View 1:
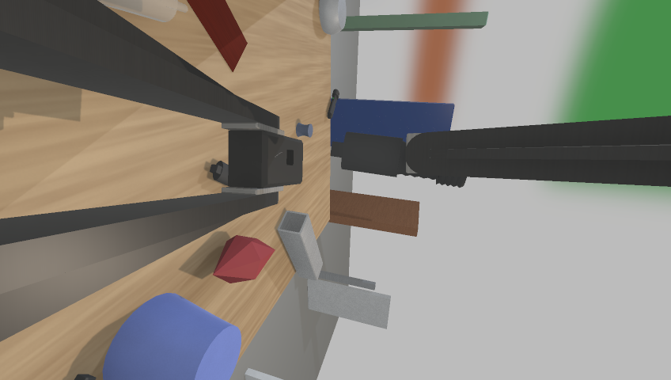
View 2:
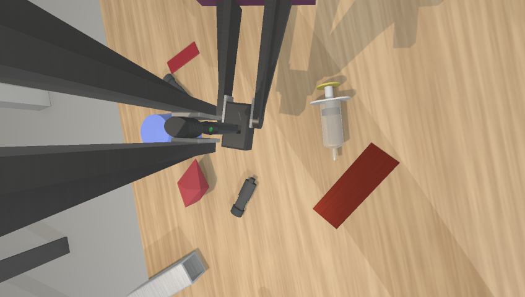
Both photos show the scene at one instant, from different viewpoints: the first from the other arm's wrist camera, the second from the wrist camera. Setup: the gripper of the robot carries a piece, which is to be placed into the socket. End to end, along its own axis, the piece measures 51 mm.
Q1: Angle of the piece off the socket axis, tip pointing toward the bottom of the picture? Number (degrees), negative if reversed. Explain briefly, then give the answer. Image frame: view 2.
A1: Tip at (231, 128)
50 mm back along its center line: (178, 127)
If it were straight, that would be at (188, 124)
The difference has a component of 3.3 px toward the bottom of the picture
At about 2.16 px/mm, that's 3.3 / 2.16 = 1.5 mm
Its rear end leans asin(1.5 / 50) = 2° that way, so its tip points toward the top of the picture
So: -2
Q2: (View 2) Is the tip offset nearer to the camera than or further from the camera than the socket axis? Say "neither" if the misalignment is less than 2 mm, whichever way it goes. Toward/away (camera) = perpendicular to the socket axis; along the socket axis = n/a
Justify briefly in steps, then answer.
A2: View 2: tip at (231, 128), socket at (236, 129)
View 1: tip at (332, 149), socket at (290, 157)
Let g be the gap along the axis, d the offset away from view 2's camera, and s the offset downward in view 2
s ≈ -0.1 mm
In view 2 it looks 3.6 mm out along the axis: 0.37 g + 0.93 d = 3.6
In view 1 it looks 17.3 mm out along the axis: 0.9 g + 0.01 d + 0.43 s = 17.3
Solving: g = 19.3 mm, d = -3.8 mm
So: Nearer
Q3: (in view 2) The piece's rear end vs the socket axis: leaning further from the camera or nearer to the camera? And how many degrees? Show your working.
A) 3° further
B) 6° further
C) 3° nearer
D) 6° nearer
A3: Tip at (231, 128)
50 mm back along its center line: (178, 127)
If it were straight, that would be at (188, 124)
The difference has a component of 10.4 px further from the camera
At about 1.88 px/mm, that's 10.4 / 1.88 = 5.5 mm
Its rear end leans asin(5.5 / 50) = 6° that way, so its tip points nearer to the camera
So: B
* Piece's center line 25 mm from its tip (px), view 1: (394, 157)
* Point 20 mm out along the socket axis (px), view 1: (334, 158)
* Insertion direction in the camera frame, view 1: [-0.96, -0.05, 0.28]
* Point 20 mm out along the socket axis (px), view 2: (226, 128)
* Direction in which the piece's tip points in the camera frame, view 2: [0.37, -0.08, 0.93]
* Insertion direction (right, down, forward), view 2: [0.26, -0.06, 0.96]
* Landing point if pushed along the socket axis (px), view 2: (241, 129)
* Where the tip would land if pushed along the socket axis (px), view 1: (290, 148)
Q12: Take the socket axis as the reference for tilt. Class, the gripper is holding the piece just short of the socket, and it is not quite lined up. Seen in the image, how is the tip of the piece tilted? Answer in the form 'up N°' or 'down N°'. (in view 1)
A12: up 6°
